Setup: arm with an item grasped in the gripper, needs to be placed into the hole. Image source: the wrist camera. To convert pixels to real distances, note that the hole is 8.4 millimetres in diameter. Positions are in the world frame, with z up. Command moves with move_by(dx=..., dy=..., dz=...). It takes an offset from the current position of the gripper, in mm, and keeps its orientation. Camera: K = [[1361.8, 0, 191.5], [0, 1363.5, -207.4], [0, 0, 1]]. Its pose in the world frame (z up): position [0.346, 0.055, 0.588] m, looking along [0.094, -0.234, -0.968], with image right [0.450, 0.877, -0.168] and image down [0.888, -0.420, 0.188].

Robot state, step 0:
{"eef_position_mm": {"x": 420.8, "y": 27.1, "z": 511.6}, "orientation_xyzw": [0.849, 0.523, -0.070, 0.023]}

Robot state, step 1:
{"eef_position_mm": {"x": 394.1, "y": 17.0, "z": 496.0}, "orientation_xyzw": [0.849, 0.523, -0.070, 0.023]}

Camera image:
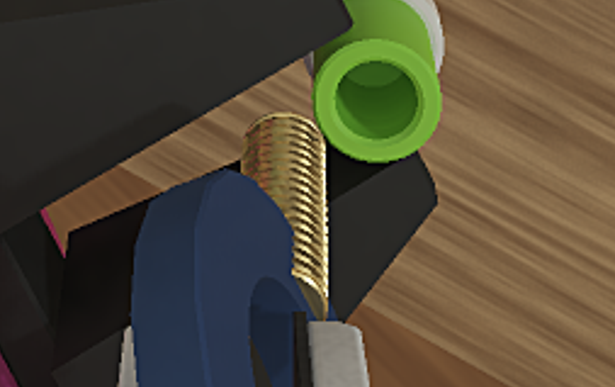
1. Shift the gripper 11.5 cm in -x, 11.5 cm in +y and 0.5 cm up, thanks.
move_by(dx=-115.0, dy=115.0, dz=5.0)
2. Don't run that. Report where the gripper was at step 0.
{"x": 420.8, "y": 27.1, "z": 511.6}
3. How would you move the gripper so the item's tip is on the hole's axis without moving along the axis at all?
move_by(dx=4.0, dy=7.9, dz=-0.6)
